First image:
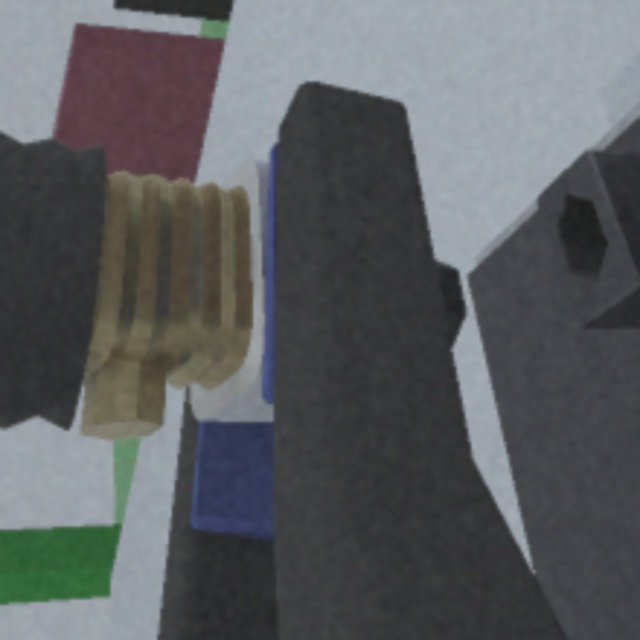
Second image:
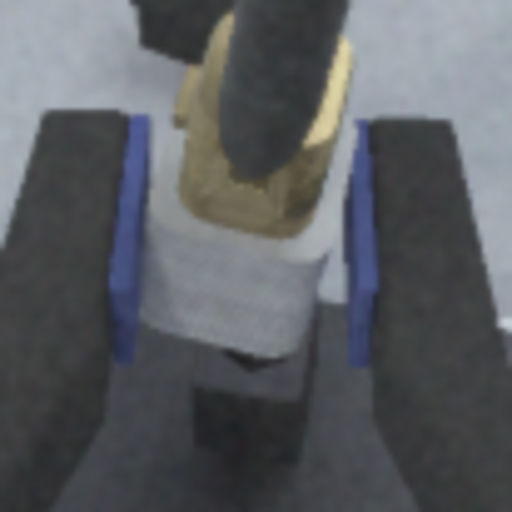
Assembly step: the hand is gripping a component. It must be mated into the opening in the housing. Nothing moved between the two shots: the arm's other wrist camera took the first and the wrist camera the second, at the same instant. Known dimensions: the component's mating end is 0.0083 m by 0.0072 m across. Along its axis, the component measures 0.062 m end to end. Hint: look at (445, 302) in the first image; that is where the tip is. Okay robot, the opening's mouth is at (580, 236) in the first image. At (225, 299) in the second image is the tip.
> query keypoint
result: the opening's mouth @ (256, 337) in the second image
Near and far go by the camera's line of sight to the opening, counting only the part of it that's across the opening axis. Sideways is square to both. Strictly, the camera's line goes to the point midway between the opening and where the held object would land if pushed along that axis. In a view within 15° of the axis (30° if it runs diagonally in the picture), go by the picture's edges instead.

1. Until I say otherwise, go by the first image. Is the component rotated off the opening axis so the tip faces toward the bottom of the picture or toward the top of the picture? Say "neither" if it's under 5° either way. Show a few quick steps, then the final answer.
Tip at (445, 302)
30 mm back along its center line: (181, 279)
If it were straight, that would be at (169, 295)
The difference has a component of 17.5 px toward the top of the picture
At about 12.41 px/mm, that's 17.5 / 12.41 = 1.4 mm
Its rear end leans asin(1.4 / 30) = 3° that way, so its tip points toward the bottom of the picture
Answer: neither
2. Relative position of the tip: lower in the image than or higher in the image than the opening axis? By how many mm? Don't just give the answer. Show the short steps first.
Tip at (445, 302), opening at (580, 236)
Gap along the axis ≈ 18.3 mm
Pushed straight in, it lands at (591, 305)
Its miss has a component of 69.7 px toward the bottom of the picture
Scale that way ≈ 10.33 px/mm
Offset = 69.7 / 10.33 = 6.7 mm
Answer: 6.7 mm lower
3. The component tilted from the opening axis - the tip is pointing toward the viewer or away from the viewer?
Away
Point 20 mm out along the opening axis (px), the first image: (426, 229)
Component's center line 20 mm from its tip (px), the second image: (248, 196)
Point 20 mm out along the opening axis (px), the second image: (256, 244)
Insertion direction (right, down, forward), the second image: [-0.04, 0.70, 0.71]
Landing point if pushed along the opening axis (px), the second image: (228, 382)
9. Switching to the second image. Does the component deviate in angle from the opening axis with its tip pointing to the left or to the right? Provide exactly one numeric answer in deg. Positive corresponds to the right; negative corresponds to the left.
-8
